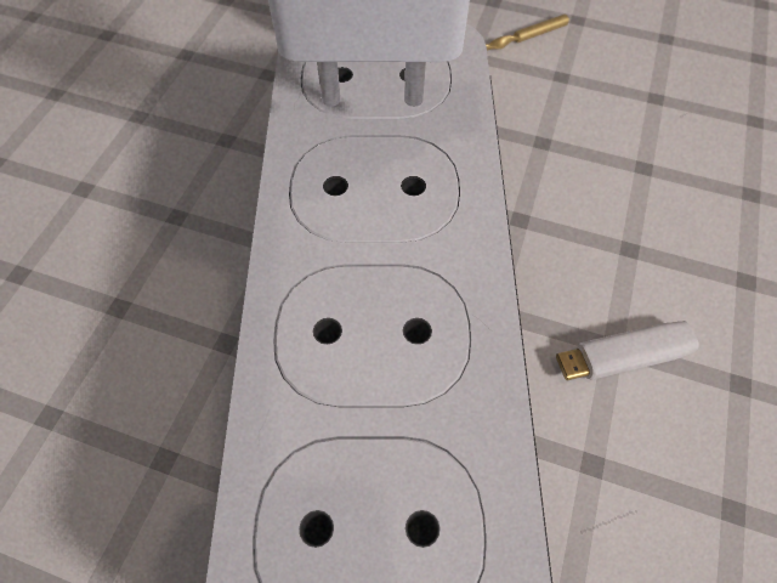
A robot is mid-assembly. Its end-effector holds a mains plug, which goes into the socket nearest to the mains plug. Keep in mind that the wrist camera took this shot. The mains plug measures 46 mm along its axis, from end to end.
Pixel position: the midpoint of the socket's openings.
[374, 185]

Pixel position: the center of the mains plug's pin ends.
[372, 101]

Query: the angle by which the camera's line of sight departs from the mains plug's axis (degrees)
44°

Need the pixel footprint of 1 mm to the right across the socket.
4.1

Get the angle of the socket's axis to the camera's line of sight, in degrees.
39°

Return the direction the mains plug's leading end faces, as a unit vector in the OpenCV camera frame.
[0.00, 0.45, 0.89]

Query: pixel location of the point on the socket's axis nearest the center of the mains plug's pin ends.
[373, 140]

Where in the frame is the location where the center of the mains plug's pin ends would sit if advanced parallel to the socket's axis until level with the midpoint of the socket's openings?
[373, 148]

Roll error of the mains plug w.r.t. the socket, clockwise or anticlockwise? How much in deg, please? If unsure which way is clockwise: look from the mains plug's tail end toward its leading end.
0°

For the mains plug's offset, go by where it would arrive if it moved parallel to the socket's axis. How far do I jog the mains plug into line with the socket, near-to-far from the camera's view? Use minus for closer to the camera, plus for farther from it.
-12.1 mm
